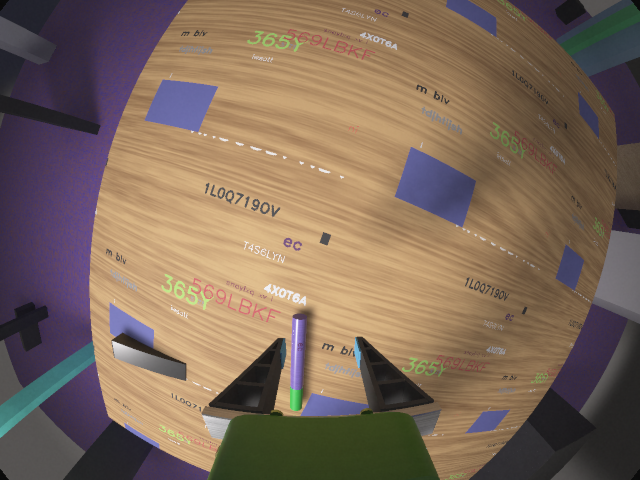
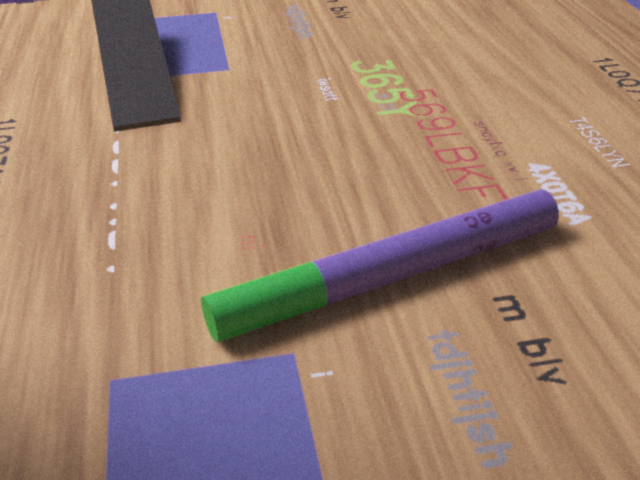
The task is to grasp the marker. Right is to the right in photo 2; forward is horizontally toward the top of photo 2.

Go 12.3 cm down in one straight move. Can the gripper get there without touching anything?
No.
